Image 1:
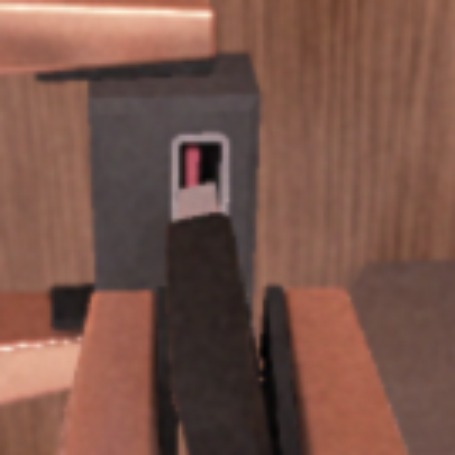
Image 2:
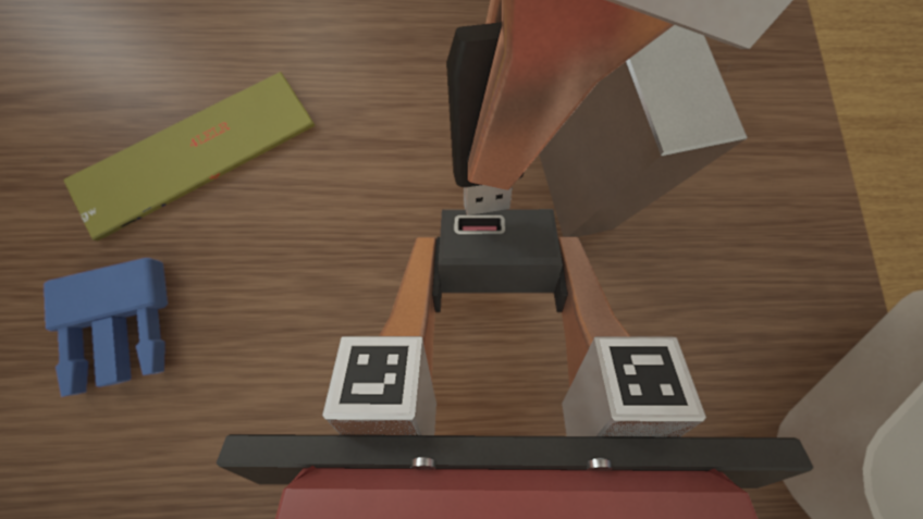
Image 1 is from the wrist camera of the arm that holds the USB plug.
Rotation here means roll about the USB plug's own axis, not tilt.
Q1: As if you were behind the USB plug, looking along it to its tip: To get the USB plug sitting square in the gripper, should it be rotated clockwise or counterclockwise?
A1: clockwise

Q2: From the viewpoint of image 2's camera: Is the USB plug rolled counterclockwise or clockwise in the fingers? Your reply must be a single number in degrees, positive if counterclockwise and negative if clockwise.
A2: 12

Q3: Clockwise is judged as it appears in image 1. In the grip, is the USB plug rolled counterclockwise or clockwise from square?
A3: counterclockwise
